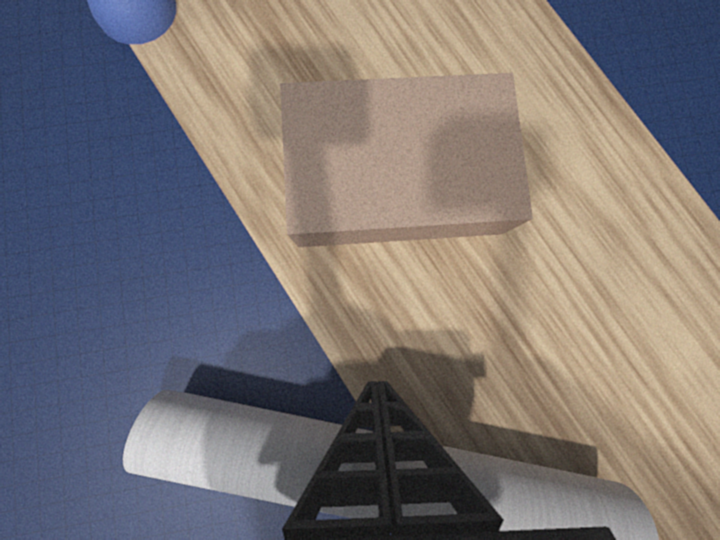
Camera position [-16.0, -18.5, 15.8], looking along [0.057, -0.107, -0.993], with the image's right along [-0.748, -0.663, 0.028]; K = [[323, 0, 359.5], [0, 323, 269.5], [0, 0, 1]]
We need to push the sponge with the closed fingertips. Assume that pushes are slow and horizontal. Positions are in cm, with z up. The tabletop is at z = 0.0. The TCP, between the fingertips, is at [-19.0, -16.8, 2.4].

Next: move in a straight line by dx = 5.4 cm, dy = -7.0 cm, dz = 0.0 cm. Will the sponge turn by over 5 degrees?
Yes.

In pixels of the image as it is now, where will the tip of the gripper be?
[388, 178]

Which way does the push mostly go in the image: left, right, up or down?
up

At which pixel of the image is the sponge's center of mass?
[399, 165]

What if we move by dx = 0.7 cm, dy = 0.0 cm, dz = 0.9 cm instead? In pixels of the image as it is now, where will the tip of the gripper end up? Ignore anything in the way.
[365, 382]
